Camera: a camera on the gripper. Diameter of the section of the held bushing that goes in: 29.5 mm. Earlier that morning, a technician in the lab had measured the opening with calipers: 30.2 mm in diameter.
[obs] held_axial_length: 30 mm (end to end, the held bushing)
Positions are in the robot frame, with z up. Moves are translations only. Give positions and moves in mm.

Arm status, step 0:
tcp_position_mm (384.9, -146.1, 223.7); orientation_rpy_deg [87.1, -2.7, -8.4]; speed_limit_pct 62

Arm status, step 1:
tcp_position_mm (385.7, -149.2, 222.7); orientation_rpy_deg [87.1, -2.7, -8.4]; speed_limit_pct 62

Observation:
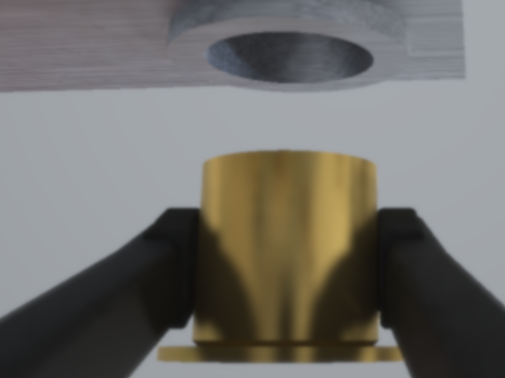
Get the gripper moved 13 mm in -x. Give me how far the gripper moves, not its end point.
(-13.0, 0.0, 0.0)
